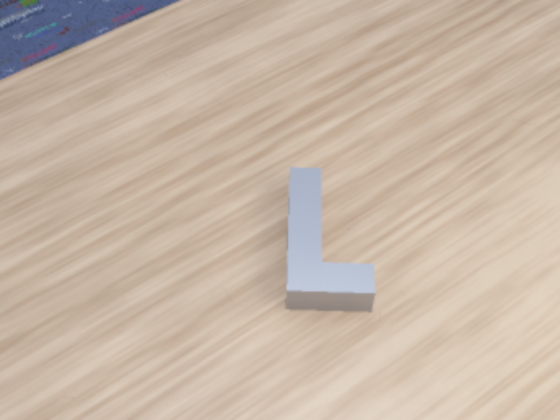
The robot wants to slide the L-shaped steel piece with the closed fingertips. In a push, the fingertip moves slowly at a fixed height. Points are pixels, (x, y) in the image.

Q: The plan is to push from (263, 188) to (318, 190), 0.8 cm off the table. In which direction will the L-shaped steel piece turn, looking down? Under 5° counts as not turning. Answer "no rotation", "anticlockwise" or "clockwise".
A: clockwise
